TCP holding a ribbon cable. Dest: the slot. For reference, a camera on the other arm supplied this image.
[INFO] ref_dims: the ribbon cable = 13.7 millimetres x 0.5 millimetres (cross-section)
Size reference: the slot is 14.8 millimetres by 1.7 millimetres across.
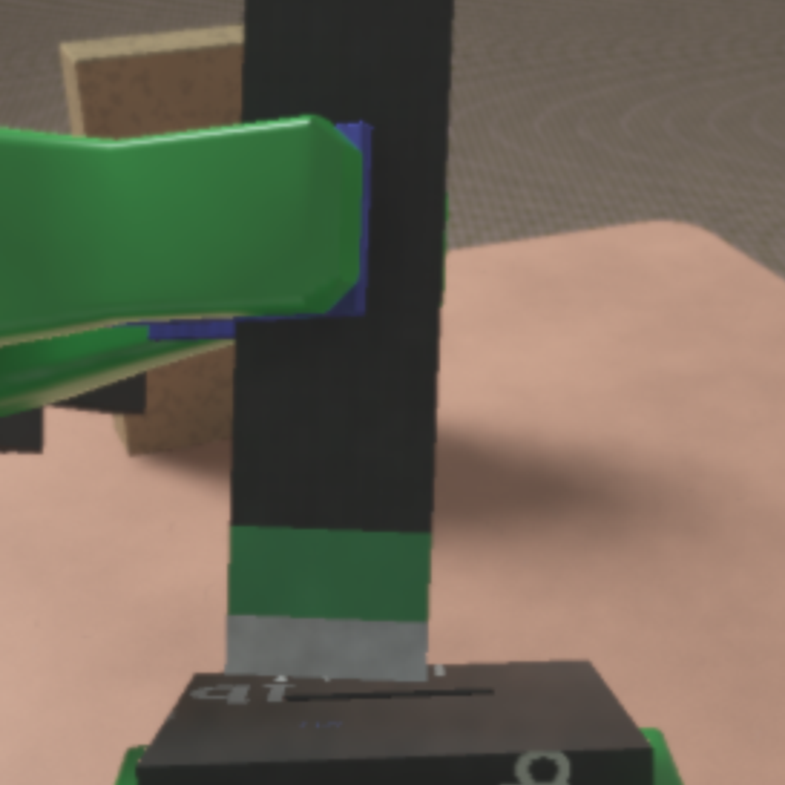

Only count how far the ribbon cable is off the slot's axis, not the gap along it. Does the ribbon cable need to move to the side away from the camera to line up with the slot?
Yes

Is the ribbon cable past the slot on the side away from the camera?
No

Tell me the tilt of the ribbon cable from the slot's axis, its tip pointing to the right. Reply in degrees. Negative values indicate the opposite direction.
-4

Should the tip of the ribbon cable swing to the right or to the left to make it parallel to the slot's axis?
right

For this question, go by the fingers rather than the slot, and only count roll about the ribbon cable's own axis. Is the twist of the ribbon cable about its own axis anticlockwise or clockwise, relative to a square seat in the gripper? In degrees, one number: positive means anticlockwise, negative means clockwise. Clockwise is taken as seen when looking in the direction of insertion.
30

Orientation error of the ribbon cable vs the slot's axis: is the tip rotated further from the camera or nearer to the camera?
nearer

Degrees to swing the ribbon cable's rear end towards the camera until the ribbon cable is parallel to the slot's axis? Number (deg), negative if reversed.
6

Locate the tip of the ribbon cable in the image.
[325, 677]

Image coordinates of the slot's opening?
[387, 694]

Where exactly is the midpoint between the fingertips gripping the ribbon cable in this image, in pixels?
[396, 231]

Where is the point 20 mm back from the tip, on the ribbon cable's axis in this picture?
[336, 379]

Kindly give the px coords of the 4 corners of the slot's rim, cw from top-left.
[286, 696], [489, 688], [490, 693], [285, 700]

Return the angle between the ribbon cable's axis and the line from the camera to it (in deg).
84

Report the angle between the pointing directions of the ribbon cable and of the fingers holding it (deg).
90

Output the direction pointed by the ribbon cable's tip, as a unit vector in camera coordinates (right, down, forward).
[-0.04, 0.99, 0.09]

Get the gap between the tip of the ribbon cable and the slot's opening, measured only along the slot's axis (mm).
2.7

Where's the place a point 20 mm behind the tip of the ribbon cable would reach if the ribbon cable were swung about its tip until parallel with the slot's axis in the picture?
[312, 378]

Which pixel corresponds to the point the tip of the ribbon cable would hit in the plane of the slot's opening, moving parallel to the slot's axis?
[327, 716]
